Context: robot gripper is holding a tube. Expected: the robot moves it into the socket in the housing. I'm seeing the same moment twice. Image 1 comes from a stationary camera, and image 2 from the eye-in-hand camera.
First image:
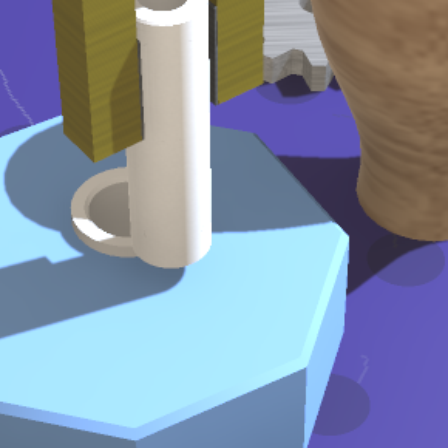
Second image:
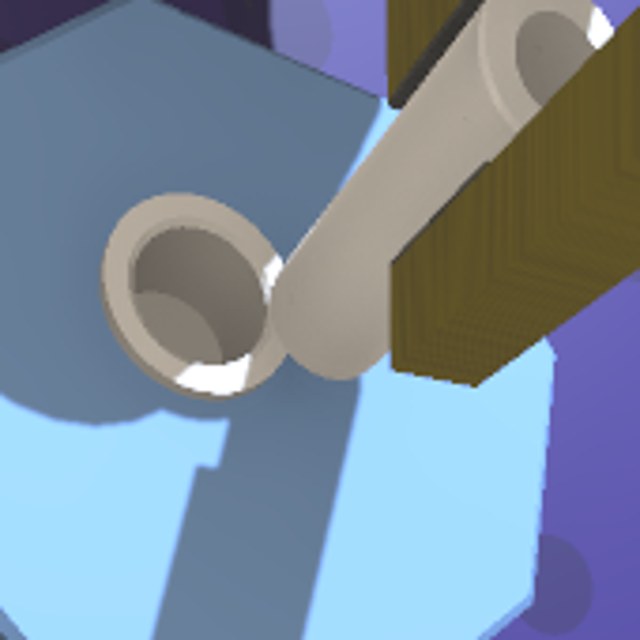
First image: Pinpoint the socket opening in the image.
(129,205)

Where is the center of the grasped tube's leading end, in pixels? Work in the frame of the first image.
(171,240)

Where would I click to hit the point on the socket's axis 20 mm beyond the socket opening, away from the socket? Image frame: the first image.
(125,134)

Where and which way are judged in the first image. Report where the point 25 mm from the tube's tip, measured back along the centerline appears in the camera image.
(168,148)

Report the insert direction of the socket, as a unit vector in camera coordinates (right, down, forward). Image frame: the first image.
[-0.01, 0.63, 0.78]

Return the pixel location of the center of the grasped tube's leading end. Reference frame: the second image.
(329,316)

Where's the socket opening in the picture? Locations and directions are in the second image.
(203,294)

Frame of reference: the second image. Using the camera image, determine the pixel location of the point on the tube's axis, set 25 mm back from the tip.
(402,237)

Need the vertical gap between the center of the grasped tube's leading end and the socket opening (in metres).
0.0028 m

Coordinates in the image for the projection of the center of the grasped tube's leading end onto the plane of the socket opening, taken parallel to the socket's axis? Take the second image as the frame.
(322,324)

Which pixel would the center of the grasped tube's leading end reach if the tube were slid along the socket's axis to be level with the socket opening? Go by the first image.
(171,249)

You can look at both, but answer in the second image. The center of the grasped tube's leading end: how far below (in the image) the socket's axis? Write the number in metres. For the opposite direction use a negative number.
+0.0004

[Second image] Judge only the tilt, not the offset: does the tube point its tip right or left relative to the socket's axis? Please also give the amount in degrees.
0.0°
